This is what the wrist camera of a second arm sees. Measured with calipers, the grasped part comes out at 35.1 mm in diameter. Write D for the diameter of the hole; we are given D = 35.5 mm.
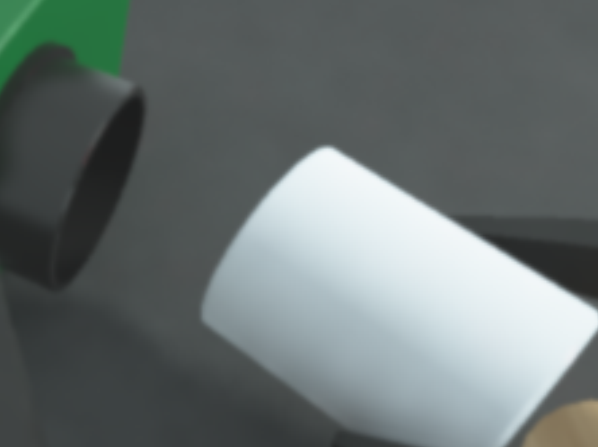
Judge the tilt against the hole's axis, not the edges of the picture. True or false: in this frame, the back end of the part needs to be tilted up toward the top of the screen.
True
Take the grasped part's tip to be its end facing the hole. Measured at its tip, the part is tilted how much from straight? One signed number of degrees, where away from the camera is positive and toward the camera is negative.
+11°
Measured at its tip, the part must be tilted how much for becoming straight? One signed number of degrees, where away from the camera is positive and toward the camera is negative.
-11°
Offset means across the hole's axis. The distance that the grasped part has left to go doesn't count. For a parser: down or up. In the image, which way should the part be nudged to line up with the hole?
down
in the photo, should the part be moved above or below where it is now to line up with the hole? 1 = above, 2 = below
2
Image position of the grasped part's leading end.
(269, 238)
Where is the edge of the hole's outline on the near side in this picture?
(77, 183)
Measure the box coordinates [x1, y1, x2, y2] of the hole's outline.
[54, 96, 143, 284]
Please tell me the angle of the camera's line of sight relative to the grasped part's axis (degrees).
76°
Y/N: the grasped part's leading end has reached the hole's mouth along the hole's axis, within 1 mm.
no
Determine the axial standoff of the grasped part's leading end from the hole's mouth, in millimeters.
29.6 mm
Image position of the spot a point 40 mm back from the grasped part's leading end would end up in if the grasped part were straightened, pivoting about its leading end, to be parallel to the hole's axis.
(516, 339)
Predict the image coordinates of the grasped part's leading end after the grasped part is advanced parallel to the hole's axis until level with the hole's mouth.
(107, 172)
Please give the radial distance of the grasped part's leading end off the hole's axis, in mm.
3.6 mm
